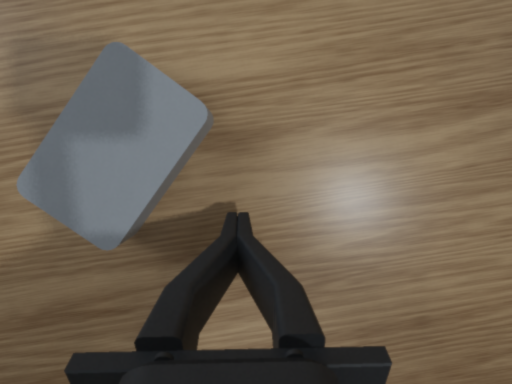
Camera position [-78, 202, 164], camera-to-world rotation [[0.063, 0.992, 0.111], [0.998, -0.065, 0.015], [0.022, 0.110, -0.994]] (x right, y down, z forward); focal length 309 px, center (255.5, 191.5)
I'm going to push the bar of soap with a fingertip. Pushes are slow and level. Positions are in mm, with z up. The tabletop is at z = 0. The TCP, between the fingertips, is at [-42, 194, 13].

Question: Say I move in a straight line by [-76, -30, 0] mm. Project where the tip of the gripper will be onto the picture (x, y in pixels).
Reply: [164, 77]

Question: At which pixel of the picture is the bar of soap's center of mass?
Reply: [122, 150]

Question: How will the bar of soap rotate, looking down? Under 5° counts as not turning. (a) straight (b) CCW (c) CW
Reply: b

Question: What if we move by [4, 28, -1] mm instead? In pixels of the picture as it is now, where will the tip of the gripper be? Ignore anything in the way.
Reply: [295, 234]
